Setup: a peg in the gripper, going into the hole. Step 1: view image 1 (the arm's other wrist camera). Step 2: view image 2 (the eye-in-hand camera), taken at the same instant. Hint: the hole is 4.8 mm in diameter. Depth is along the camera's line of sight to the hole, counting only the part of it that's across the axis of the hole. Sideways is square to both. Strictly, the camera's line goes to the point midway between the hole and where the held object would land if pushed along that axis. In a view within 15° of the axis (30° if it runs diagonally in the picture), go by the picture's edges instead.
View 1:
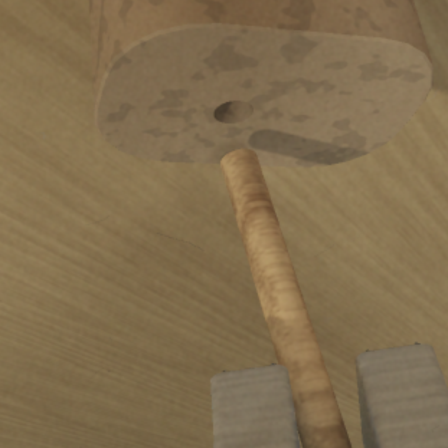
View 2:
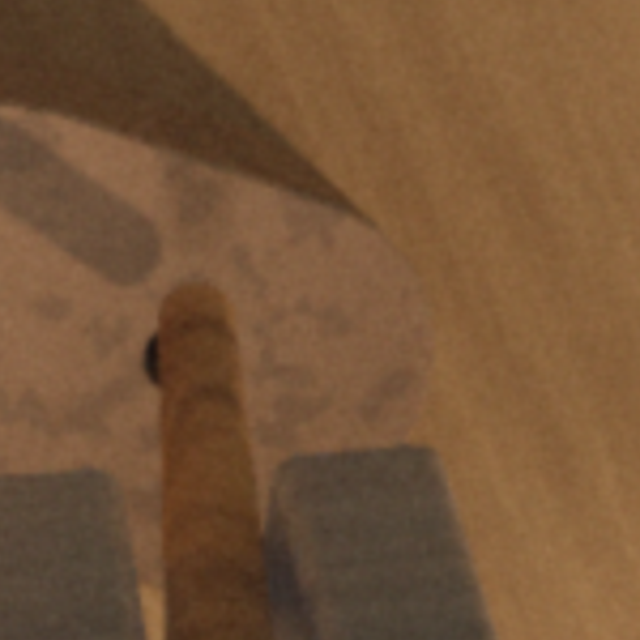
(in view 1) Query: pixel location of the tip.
(238, 160)
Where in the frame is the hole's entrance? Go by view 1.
(233, 112)
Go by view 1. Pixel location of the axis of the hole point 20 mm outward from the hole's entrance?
(255, 265)
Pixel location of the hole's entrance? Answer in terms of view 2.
(181, 357)
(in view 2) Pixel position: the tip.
(196, 318)
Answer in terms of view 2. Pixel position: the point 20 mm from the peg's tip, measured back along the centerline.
(206, 459)
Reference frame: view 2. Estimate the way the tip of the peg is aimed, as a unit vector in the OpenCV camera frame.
[0.09, -0.21, 0.97]
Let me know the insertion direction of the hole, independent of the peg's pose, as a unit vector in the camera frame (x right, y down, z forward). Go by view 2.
[-0.04, -0.13, 0.99]
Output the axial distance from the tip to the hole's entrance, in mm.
4.5
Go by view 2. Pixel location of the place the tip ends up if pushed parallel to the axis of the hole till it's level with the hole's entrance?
(185, 298)
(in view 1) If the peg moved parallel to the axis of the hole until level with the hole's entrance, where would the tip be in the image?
(234, 129)
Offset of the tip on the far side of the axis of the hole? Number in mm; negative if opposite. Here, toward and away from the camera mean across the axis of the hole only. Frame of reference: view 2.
-3.3
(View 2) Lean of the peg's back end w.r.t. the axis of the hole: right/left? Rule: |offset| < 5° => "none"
Left
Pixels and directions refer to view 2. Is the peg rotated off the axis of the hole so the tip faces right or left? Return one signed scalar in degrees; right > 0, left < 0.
8.6
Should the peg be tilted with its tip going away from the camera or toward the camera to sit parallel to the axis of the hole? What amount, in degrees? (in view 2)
0.8° away
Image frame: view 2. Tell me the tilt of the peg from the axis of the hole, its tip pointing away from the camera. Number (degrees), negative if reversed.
-0.8
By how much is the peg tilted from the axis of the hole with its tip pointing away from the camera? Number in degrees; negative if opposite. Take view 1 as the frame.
4.6
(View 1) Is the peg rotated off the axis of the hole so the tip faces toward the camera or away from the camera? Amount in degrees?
4.6° away
